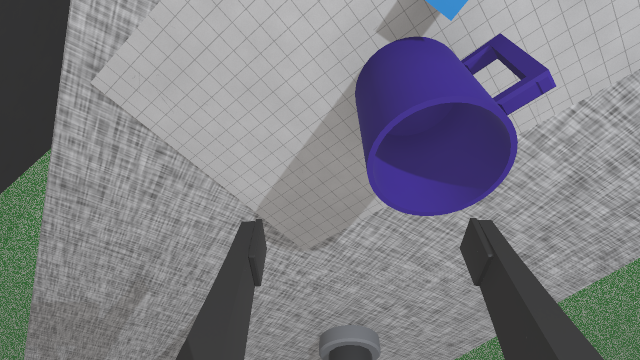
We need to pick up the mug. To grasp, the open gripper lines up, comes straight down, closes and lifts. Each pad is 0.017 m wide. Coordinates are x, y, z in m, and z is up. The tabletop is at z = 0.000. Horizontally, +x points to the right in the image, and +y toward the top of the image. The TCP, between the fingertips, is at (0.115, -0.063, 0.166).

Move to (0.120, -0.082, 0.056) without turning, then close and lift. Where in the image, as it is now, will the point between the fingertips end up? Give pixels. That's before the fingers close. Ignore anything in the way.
(354, 130)

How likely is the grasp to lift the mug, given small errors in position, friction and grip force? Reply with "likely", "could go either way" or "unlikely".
likely

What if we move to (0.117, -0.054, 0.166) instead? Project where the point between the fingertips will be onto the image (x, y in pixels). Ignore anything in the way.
(371, 216)

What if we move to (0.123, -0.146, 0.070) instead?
(353, 214)

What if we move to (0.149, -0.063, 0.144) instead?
(436, 196)

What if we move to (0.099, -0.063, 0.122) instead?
(322, 166)

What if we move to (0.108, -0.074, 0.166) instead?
(342, 251)

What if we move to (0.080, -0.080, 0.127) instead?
(283, 200)

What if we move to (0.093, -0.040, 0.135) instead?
(308, 141)
